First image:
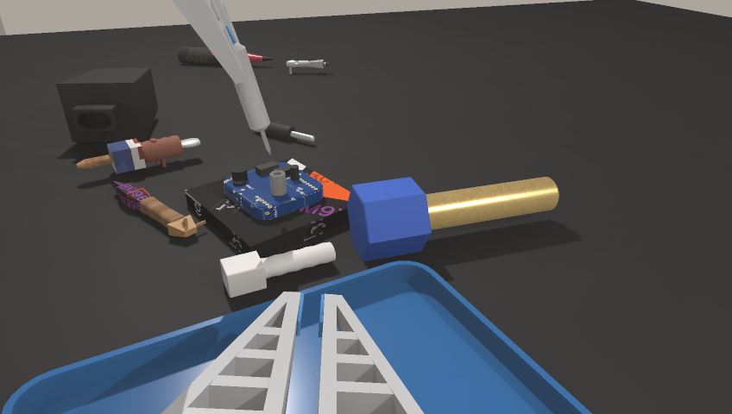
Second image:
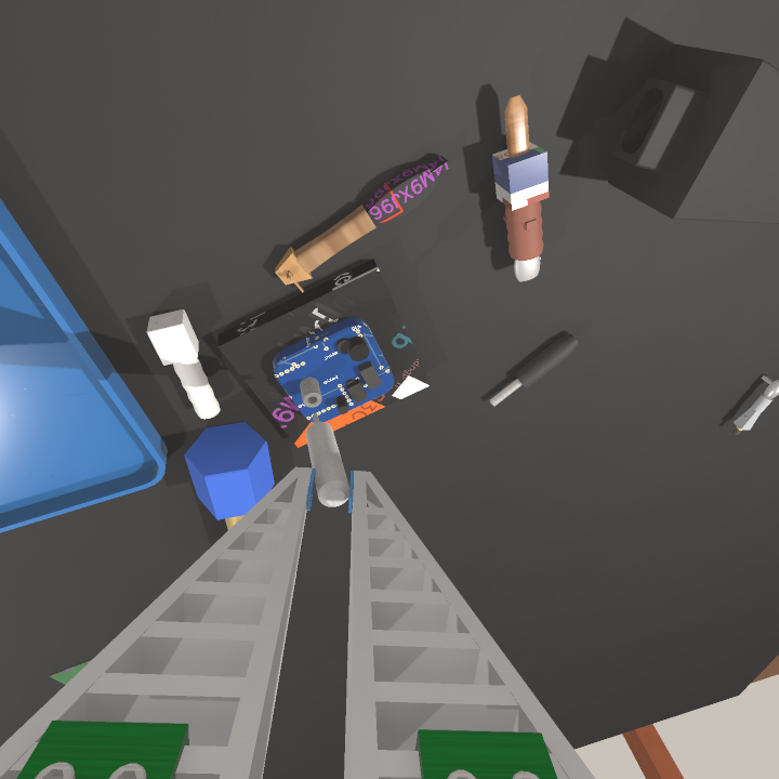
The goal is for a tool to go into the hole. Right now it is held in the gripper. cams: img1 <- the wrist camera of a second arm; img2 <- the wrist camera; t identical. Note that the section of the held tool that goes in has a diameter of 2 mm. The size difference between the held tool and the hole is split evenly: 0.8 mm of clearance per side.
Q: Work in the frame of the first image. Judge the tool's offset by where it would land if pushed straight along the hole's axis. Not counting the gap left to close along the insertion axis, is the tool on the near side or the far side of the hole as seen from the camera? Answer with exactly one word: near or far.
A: near
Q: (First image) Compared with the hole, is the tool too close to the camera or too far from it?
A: Too close
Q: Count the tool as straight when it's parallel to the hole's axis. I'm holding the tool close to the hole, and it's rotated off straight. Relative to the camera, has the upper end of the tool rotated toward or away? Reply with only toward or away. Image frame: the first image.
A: toward
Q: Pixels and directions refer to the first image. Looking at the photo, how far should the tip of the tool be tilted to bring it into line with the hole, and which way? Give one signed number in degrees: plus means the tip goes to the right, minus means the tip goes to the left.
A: -13°
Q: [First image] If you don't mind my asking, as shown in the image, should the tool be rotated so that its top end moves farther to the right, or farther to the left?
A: Its top end should move 13° farther to the right.
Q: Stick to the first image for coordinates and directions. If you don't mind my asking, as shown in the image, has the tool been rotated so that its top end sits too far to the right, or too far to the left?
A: Its top end sits 13° too far to the left.
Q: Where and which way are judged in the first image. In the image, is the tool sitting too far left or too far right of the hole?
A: Left
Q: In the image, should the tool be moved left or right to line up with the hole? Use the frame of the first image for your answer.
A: Right
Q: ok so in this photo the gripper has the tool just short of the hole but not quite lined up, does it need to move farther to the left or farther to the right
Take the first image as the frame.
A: farther to the right
